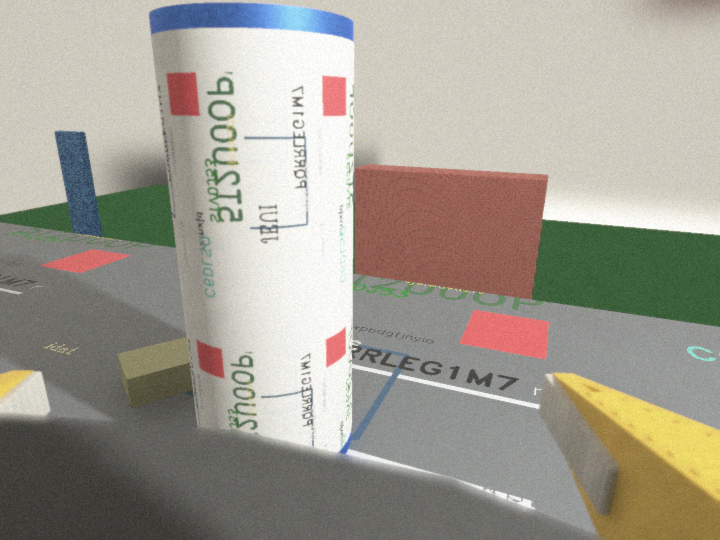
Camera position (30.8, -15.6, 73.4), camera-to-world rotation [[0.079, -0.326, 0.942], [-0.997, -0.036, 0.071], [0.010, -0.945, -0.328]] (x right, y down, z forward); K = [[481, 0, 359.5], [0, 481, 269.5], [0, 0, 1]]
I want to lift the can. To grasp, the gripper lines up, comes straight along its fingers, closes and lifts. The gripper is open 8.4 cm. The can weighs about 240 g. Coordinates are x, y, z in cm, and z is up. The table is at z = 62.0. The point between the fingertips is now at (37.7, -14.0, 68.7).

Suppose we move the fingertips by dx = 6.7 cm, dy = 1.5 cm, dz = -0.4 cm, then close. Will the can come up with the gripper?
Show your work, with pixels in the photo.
Open fingertips: (155, 277) and (429, 279)
Their height above the table: 6.3 cm
Way in: clear.
The fingers overlap it by 2.1 cm from their tips.
Width at the pads: 5.0 cm
Once gripped, the pads press on it about 15° from head-on.
Weight: about 240 g
Center of mass: (268, 258)
The pads can hold that.
Answer: Yes.

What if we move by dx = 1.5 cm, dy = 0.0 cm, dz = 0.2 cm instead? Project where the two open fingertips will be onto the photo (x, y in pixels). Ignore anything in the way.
(96, 337) and (521, 340)

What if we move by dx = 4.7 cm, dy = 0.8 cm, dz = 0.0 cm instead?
(142, 287) and (460, 290)

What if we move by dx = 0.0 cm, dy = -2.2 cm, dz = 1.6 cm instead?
(160, 310) and (696, 314)

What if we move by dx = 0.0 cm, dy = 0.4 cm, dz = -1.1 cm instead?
(37, 443) and (508, 444)

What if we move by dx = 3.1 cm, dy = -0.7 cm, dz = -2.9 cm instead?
(185, 423) and (520, 424)

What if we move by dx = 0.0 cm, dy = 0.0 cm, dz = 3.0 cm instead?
(6, 215) and (567, 220)
